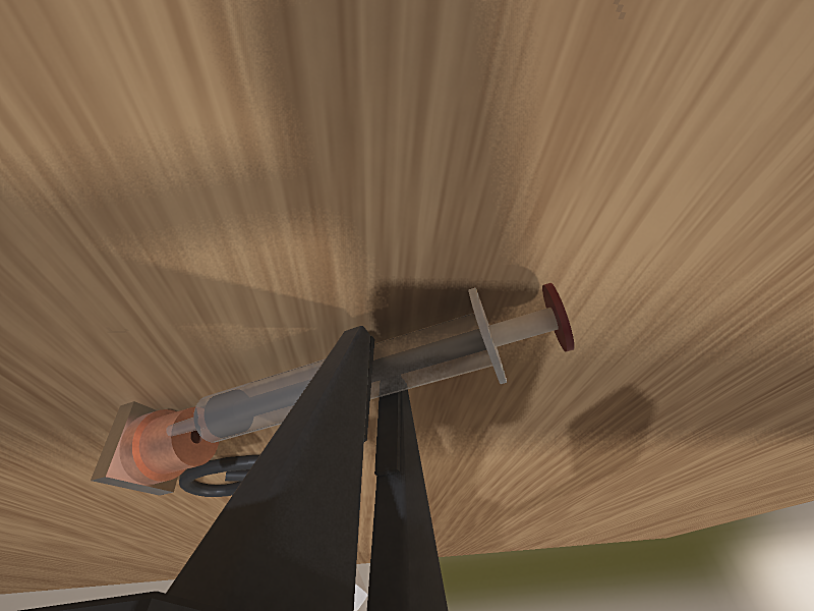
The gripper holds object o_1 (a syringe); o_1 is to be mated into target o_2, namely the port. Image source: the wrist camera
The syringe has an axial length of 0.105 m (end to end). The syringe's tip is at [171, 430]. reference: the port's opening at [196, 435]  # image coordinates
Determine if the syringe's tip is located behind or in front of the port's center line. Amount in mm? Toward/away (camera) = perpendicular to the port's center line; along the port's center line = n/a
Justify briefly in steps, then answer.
Leading end at [171, 430], port at [196, 435]
Gap along the axis ≈ 0.8 mm
Pushed straight in, it lands at [168, 431]
Its miss has a component of 26.8 px toward the viewer
Scale that way ≈ 3.09 px/mm
Offset = 26.8 / 3.09 = 8.7 mm
=> 8.7 mm in front
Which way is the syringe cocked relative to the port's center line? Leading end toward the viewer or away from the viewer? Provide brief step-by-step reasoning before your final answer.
Leading end at [171, 430]
50 mm back along its center line: [332, 383]
If it were straight, that would be at [329, 385]
The difference has a component of 4.2 px away from the viewer
At about 2.03 px/mm, that's 4.2 / 2.03 = 2.1 mm
Its rear end leans asin(2.1 / 50) = 2° that way, so its leading end points toward the viewer
=> Toward
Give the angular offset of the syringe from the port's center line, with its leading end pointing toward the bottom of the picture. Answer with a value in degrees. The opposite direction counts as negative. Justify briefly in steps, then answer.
Leading end at [171, 430]
50 mm back along its center line: [332, 383]
If it were straight, that would be at [329, 385]
The difference has a component of 1.6 px toward the top of the picture
At about 4.18 px/mm, that's 1.6 / 4.18 = 0.4 mm
Its rear end leans asin(0.4 / 50) = 0° that way
=> 0
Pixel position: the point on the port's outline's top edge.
[195, 428]
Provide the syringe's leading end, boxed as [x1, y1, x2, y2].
[166, 425, 175, 436]
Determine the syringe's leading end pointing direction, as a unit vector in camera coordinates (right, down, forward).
[-0.93, 0.30, 0.23]
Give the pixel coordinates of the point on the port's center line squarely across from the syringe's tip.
[199, 435]
